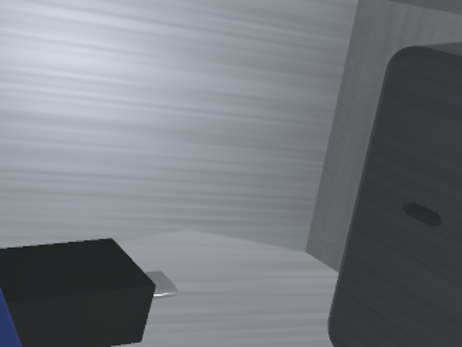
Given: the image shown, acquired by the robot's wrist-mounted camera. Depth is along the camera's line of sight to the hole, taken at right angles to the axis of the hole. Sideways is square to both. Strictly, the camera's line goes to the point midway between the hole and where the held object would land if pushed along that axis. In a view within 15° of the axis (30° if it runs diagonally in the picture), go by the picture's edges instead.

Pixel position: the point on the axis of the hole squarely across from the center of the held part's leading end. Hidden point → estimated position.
(231, 252)

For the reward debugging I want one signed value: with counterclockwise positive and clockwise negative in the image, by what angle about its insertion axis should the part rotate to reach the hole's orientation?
4°

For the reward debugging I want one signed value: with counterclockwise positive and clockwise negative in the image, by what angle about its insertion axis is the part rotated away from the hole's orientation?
-4°

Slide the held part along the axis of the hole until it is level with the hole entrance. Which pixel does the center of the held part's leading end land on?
(340, 246)

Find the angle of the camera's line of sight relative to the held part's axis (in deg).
54 degrees

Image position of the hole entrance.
(421, 213)

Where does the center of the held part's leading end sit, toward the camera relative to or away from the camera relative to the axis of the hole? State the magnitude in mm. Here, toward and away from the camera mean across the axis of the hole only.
Away, 13.0 mm

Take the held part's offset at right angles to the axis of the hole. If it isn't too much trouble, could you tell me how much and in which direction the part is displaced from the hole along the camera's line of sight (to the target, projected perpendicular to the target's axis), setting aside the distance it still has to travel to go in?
13.0 mm away from the camera

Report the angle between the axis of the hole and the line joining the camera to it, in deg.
38 degrees

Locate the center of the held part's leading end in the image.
(167, 283)
